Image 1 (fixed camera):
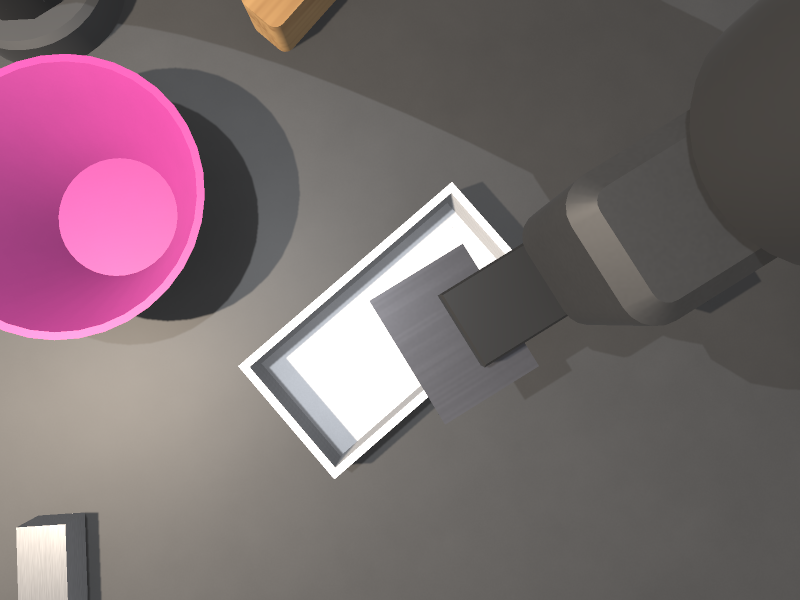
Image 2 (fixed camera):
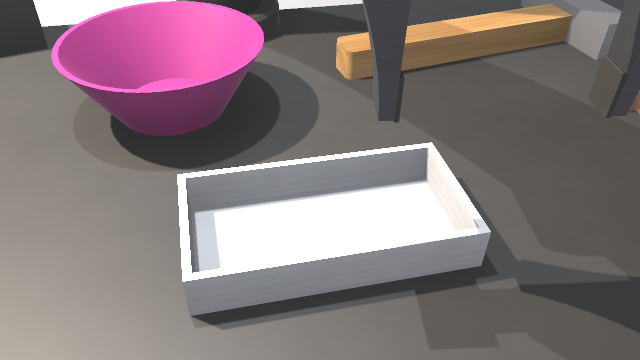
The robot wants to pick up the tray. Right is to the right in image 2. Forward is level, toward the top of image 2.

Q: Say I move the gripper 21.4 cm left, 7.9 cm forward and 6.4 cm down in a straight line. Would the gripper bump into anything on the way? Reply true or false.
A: true
